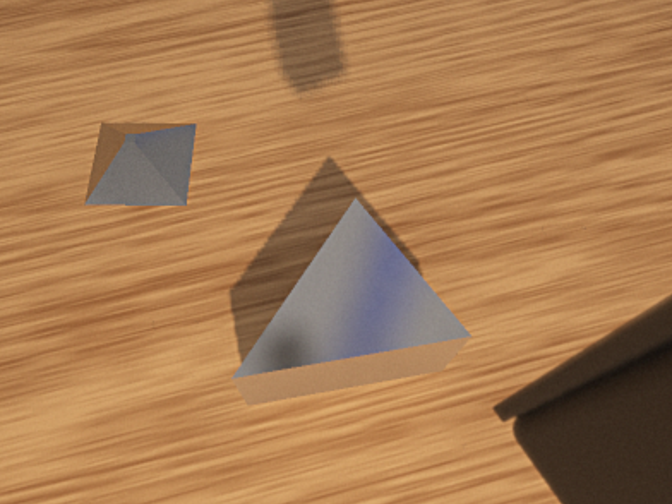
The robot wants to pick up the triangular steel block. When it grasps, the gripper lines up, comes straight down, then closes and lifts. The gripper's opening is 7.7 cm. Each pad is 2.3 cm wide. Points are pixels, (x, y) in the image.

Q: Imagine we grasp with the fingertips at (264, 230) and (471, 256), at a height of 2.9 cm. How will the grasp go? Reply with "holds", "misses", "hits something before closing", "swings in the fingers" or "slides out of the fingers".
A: slides out of the fingers
